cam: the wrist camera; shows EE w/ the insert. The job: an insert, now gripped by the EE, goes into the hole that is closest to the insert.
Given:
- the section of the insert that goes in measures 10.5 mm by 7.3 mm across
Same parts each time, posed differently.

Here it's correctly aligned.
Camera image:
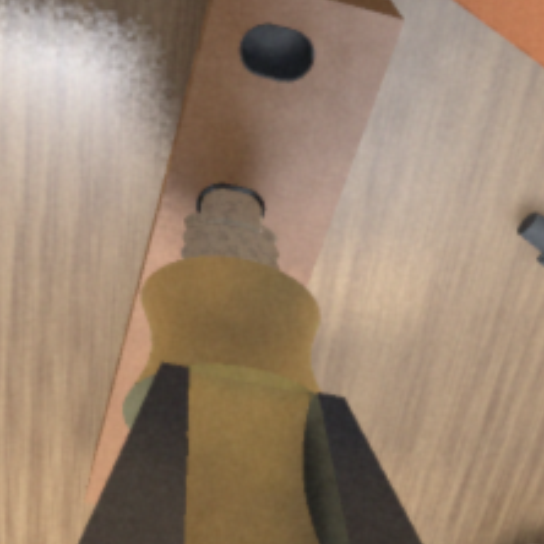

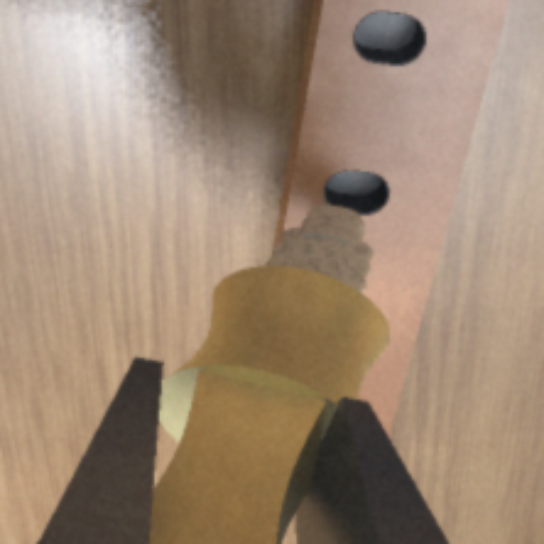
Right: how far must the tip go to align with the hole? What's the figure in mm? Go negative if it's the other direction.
+5
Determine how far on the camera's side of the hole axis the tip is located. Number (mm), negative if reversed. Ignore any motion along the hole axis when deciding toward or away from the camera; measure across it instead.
-1
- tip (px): (335, 224)

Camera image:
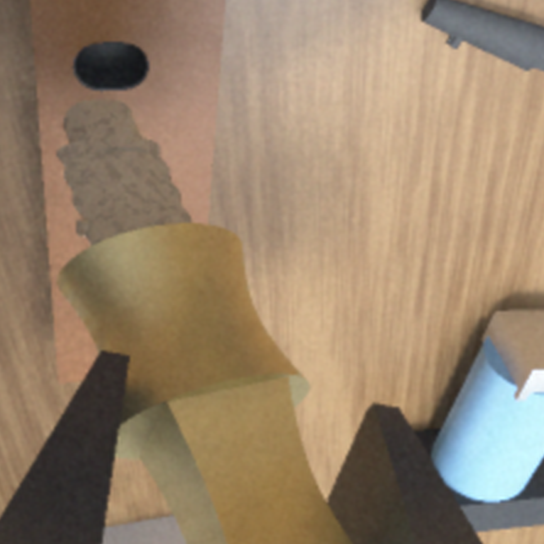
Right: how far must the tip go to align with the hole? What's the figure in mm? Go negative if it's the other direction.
+3
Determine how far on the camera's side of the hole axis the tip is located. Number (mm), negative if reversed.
-3
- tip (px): (96, 116)

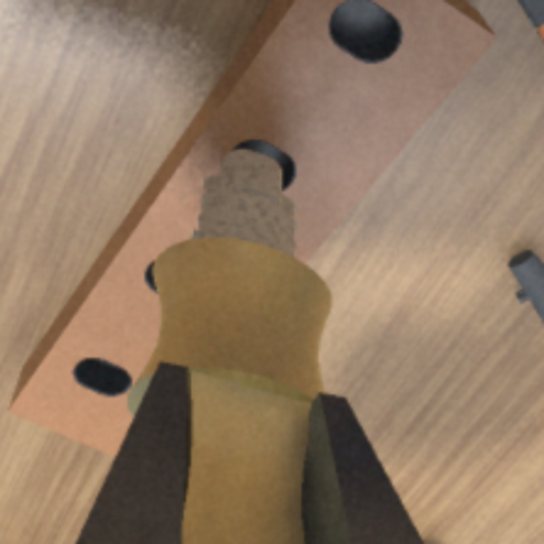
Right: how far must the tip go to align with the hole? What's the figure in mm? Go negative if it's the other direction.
+2
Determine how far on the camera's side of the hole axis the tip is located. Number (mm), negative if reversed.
0
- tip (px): (251, 169)

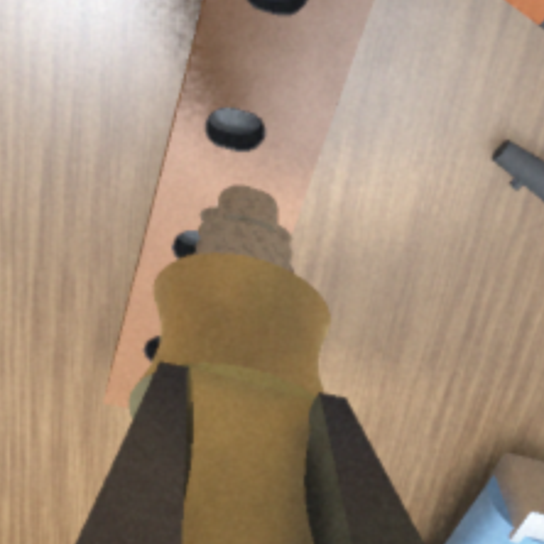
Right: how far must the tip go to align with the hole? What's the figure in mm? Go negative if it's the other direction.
-2
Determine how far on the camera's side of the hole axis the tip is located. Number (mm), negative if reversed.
-3
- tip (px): (247, 204)

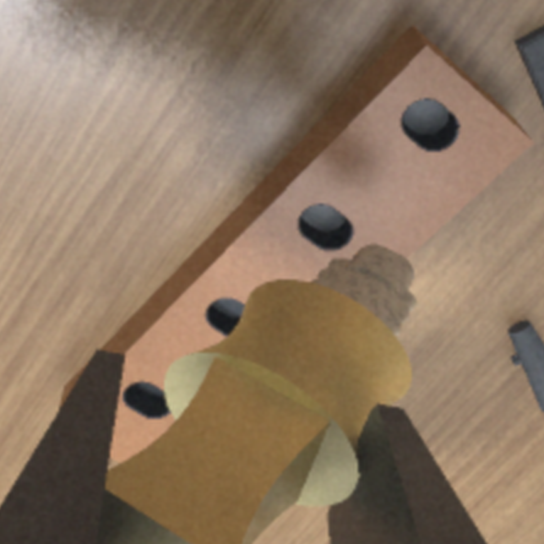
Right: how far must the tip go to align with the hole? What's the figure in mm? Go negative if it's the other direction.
-9
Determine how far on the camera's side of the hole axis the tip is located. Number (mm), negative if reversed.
+3
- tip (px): (385, 267)

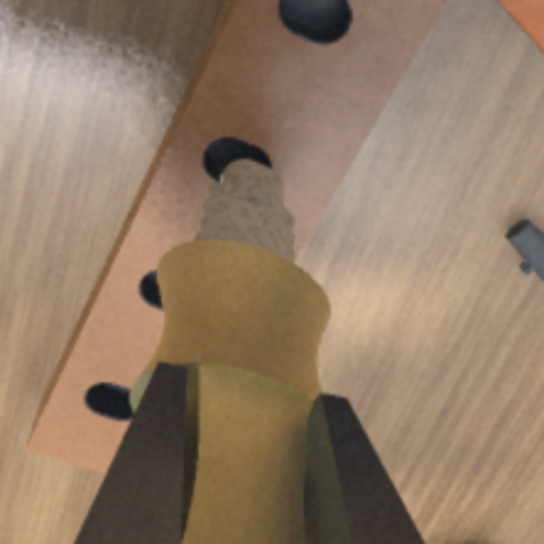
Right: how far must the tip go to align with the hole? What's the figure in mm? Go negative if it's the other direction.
-3
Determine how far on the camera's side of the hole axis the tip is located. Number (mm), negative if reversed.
-2
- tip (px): (252, 180)

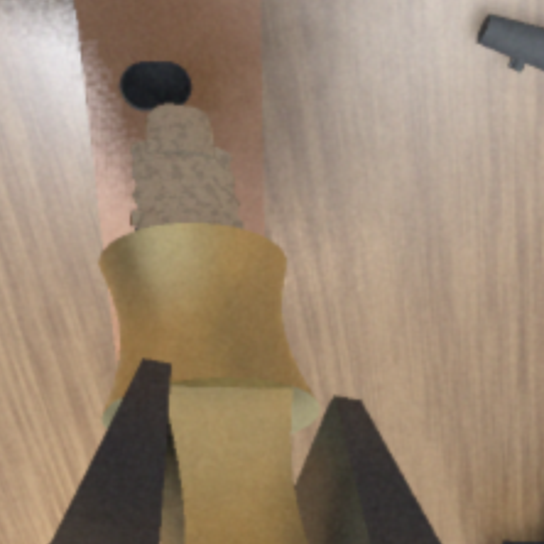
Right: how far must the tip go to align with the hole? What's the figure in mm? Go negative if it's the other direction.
-5
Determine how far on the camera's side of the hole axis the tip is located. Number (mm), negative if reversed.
-2
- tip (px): (177, 122)
